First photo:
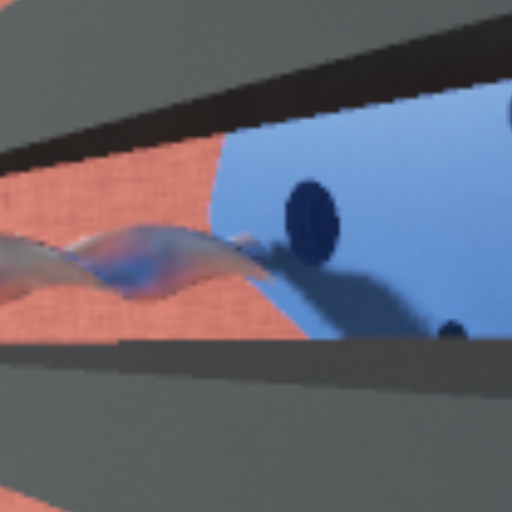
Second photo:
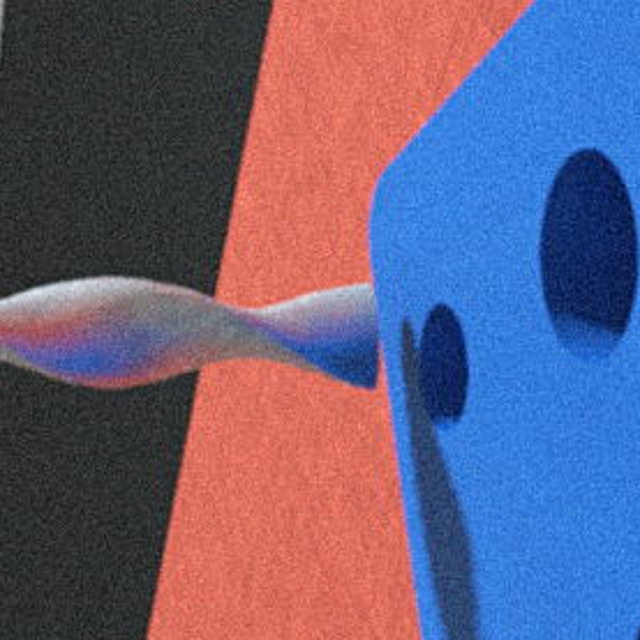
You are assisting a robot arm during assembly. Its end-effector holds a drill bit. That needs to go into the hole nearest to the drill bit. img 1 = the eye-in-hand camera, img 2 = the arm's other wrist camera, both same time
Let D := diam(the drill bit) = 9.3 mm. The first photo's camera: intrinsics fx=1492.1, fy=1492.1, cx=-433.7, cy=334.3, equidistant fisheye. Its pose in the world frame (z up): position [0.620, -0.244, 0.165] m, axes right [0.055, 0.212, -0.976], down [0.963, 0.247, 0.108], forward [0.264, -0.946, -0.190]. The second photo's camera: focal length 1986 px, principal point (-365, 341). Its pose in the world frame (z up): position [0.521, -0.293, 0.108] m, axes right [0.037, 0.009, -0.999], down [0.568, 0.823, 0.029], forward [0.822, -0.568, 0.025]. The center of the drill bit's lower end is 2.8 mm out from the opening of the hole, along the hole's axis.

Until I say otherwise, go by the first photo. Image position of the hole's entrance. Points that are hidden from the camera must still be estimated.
(311, 223)
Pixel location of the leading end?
(257, 258)
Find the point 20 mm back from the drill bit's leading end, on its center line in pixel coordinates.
(121, 265)
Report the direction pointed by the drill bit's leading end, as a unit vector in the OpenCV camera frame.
[0.98, -0.06, 0.18]
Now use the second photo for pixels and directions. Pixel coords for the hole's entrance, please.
(443, 367)
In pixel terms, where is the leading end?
(370, 337)
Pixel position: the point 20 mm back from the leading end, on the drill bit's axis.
(130, 333)
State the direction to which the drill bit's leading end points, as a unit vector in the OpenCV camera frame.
[1.00, 0.02, -0.01]
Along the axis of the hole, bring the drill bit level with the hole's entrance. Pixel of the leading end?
(404, 336)
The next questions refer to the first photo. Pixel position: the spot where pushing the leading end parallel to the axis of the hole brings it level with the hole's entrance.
(274, 256)
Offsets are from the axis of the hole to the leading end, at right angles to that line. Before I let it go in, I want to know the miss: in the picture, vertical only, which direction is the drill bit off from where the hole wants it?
Down
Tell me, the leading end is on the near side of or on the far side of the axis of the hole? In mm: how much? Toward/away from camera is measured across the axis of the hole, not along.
8 mm to the far side
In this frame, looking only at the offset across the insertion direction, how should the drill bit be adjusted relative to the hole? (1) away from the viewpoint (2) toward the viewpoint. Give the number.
2
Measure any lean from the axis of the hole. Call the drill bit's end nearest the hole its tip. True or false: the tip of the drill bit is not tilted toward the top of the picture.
True
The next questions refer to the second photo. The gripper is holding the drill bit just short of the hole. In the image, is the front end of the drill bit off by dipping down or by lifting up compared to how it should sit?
down
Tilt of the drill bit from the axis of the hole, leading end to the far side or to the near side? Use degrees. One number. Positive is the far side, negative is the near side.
1
